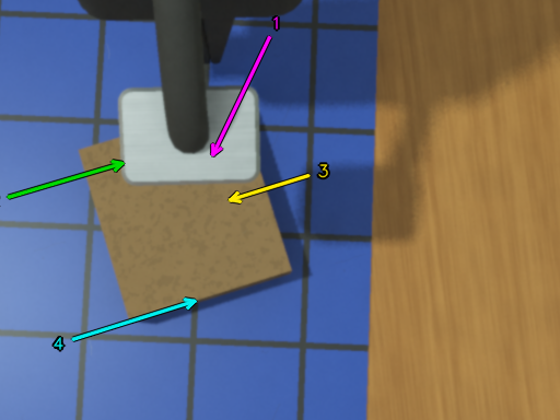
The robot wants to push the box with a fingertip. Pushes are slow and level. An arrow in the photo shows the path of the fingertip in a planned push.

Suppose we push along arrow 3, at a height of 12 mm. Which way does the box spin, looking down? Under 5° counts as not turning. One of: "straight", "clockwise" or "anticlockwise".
straight
